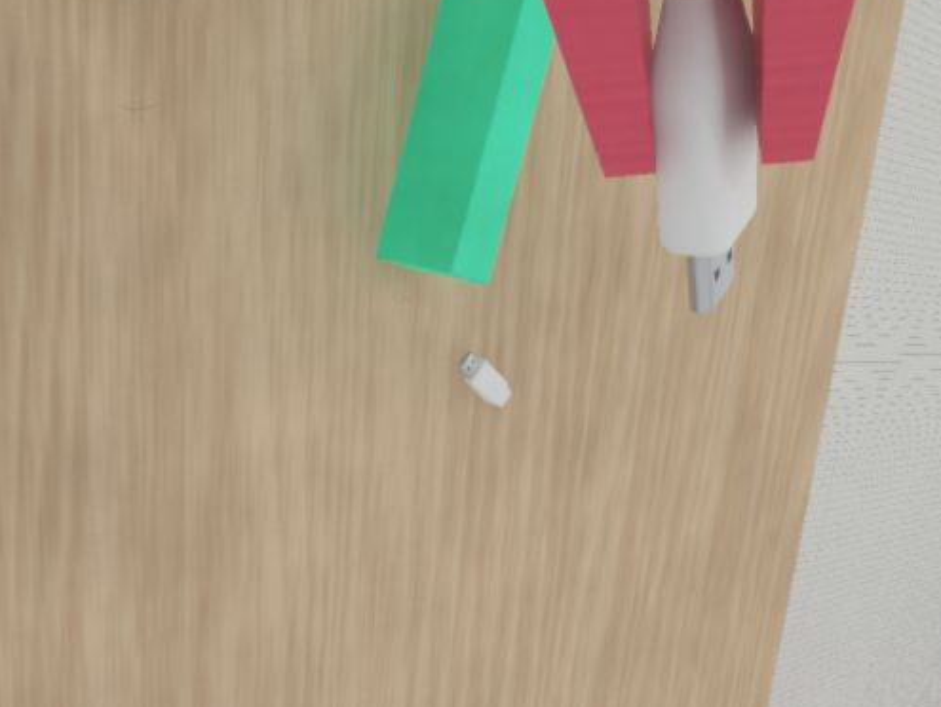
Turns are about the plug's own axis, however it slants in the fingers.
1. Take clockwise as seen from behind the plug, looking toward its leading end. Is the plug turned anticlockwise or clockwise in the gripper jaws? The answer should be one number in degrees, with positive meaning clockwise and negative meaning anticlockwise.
21
